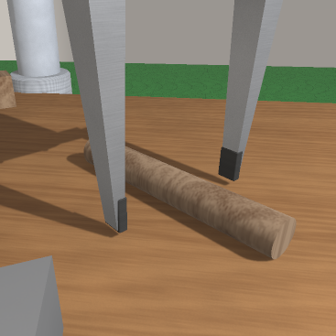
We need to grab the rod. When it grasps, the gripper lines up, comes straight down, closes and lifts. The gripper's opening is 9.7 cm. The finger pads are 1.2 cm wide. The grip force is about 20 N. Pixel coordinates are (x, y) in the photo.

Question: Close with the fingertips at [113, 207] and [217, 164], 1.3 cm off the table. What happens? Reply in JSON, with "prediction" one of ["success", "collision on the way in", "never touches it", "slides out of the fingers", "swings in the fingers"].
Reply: {"prediction": "success"}
